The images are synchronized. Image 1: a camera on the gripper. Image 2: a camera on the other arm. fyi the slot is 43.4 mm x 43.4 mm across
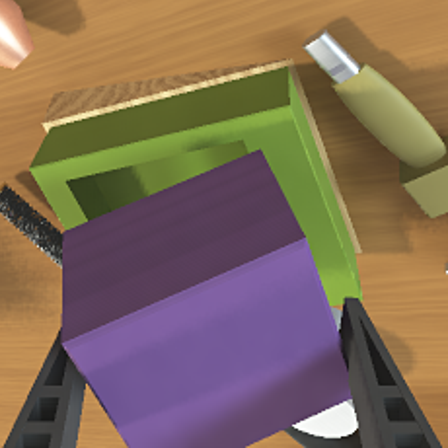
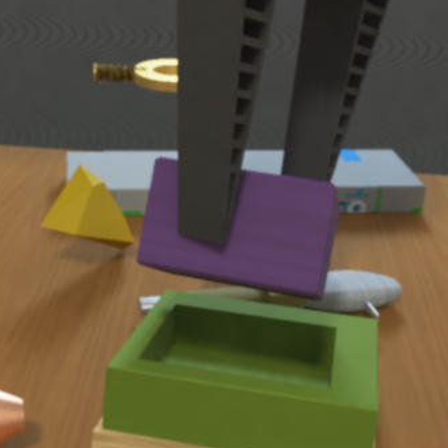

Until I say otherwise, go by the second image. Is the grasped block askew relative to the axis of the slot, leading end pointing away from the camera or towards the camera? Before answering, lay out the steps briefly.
If it were straight, the grasped block would be seen about 74° from end-on
It's seen about 91° from end-on
Its back end leans 91 - 74 = 17° away from the camera, so its leading end points towards the camera
So: Towards
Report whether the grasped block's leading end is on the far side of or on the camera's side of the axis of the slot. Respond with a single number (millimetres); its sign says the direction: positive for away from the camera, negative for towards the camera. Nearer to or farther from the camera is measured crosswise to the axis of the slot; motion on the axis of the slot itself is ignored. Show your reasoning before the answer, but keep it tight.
The second image: leading end at (235, 284), slot at (244, 341)
The first image: leading end at (195, 259), slot at (185, 231)
Let g be the gap along the axis, d the offset away from the second image's camera, and s the offset to the right in the second image
s ≈ -3.8 mm
In the second image it looks 13.9 mm out along the axis: 0.94 g + 0.34 d = 13.9
In the first image it looks 3.0 mm across the axis (right is positive): 0.84 d + 0.55 s = 3.0
Solving: g = 12.6 mm, d = 6.1 mm
So: 6.1
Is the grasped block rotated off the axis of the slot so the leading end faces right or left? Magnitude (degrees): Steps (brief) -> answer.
Leading end at (235, 284)
20 mm back along its center line: (250, 205)
If it were straight, that would be at (244, 205)
The difference has a component of 6.0 px right
At about 4.11 px/mm, that's 6.0 / 4.11 = 1.5 mm
Its back end leans asin(1.5 / 20) = 4° that way, so its leading end points left
So: Left, 4 deg
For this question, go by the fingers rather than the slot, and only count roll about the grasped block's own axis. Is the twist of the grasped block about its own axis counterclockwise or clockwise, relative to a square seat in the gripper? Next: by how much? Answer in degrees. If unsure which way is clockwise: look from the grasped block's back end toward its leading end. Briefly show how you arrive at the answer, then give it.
Across its leading end, its midline runs from (158, 270) to (315, 299)
Square in the fingers, that would run from (167, 272) to (309, 297)
So it's rolled about 19° counterclockwise
So: Counterclockwise, 19 deg
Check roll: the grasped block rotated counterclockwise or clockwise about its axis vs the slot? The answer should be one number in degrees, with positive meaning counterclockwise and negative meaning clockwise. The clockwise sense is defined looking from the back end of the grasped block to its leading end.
-2
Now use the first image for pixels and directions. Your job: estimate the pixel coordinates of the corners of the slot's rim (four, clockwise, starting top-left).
(65, 180), (243, 139), (302, 280), (137, 307)
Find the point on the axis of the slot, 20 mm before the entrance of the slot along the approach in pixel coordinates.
(173, 309)
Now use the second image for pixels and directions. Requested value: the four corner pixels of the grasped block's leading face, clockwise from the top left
(139, 265), (311, 296), (319, 301), (173, 274)
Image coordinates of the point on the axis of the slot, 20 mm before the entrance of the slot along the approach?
(253, 263)
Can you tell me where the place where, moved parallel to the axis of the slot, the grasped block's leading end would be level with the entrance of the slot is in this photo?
(230, 332)
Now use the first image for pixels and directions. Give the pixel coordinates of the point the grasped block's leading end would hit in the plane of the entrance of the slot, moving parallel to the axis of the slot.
(201, 213)
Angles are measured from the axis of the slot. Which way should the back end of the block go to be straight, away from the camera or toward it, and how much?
Away from the camera, 6 degrees.
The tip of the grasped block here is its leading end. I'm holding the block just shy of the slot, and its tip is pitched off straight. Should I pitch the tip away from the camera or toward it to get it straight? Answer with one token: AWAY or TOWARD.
TOWARD
